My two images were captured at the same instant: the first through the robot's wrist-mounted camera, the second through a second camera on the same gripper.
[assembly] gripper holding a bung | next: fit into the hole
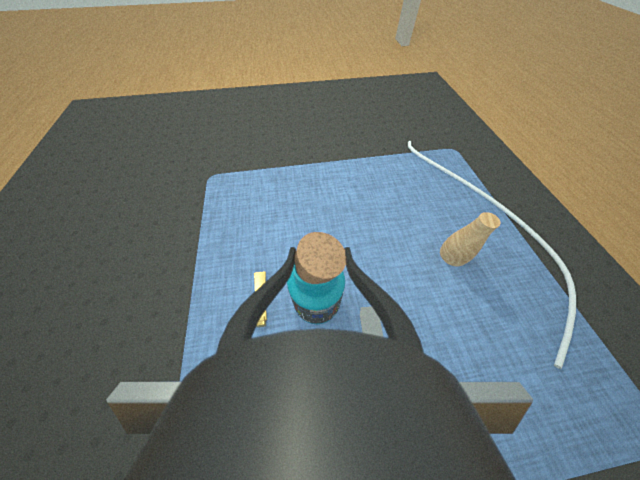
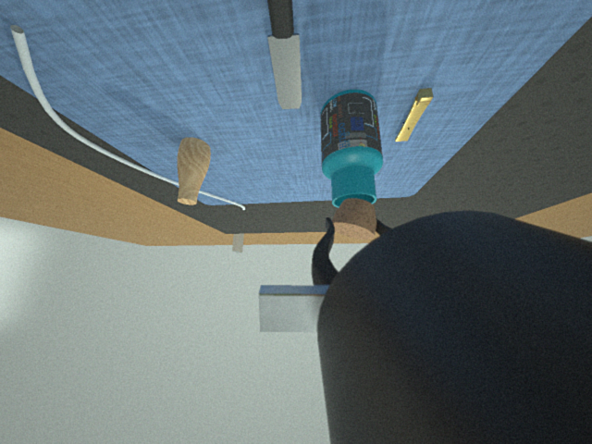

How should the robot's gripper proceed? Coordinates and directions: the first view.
Tilt the bung's rear end 18° left, pivoting on its leading end. Move the bung 2.3 mm right and 5.6 mm to the far side. Then guide it straight in.
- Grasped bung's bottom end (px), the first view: (312, 267)
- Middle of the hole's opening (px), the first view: (315, 264)
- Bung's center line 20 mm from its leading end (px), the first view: (321, 255)
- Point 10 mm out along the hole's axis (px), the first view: (315, 258)
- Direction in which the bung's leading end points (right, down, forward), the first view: [-0.31, 0.51, 0.81]
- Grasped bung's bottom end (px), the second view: (358, 205)
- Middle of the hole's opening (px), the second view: (353, 201)
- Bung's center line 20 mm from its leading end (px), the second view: (352, 228)
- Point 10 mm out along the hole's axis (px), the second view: (354, 212)
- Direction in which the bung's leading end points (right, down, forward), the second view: [0.32, -0.91, 0.26]
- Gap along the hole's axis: 5.9 mm
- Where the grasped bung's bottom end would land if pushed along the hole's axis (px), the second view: (358, 199)
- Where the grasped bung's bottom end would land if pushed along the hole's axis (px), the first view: (313, 270)
